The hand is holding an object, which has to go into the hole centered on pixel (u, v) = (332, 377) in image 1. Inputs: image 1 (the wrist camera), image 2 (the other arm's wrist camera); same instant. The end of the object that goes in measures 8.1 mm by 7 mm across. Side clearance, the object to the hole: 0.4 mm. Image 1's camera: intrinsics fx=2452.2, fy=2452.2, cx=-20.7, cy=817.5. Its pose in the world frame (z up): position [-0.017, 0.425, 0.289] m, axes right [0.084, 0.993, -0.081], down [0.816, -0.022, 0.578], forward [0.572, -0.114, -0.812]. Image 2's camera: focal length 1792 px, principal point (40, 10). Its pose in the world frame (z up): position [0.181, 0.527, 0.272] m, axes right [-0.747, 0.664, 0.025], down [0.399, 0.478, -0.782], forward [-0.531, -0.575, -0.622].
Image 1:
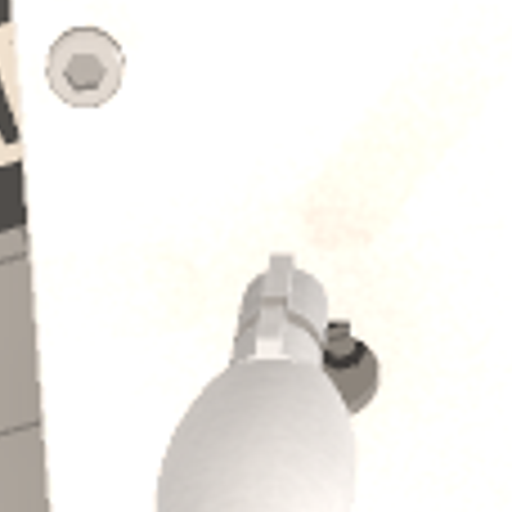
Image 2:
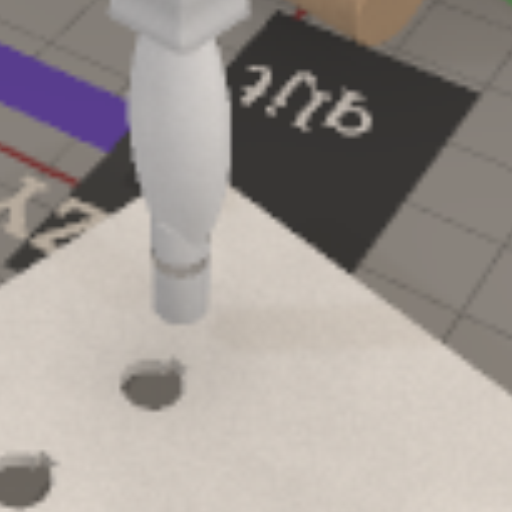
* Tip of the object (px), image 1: (285, 306)
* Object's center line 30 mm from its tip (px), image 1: (255, 489)
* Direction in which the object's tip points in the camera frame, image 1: [0.17, -0.59, 0.79]
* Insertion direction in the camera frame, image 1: [0.08, -0.58, 0.81]
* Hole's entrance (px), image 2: (151, 384)
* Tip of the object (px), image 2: (180, 306)
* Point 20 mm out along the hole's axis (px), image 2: (162, 270)
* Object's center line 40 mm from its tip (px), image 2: (179, 46)
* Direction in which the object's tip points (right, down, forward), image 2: [0.05, 0.81, 0.58]
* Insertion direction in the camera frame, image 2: [-0.03, 0.78, 0.62]
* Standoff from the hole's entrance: 5 mm
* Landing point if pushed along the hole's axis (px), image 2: (178, 330)
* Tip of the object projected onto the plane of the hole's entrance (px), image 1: (284, 283)
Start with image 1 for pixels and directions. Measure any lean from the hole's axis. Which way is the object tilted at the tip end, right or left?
Right
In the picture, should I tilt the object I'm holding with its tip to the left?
Yes
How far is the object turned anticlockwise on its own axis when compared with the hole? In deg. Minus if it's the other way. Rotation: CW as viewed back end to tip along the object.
+2
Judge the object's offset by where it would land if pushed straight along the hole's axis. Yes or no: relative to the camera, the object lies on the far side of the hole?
No
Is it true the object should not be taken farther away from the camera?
No
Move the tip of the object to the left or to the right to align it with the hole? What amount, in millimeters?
Right, 3 mm
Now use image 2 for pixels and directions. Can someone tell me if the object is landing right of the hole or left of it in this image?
It's landing right of it.
